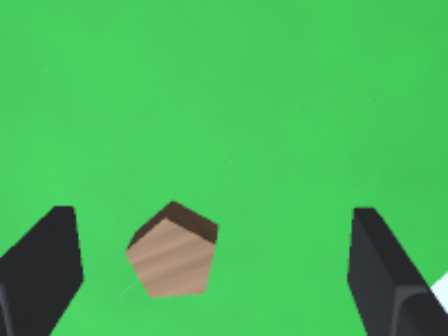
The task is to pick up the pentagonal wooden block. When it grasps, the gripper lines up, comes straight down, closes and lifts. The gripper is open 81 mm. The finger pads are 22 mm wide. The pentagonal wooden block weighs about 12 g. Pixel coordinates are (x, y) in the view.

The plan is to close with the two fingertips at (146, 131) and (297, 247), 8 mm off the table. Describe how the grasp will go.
The fingers miss it, and close on air.
